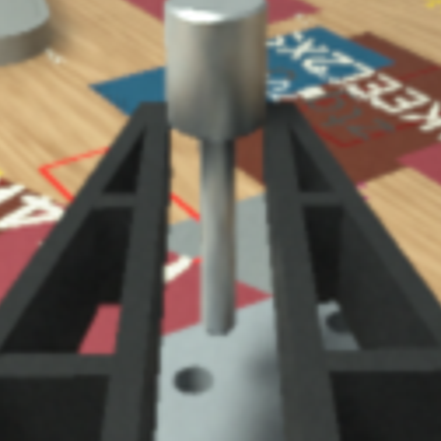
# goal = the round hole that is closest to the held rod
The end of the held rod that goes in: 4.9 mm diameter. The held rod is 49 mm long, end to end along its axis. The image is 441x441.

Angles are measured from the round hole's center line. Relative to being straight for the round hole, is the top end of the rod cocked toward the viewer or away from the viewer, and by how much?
Away from the viewer, 2°
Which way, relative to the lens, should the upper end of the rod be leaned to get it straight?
Toward the lens
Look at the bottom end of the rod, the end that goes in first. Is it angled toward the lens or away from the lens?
toward
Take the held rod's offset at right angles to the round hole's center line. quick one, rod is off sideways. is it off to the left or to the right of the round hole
to the right
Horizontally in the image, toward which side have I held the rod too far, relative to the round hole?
The right.
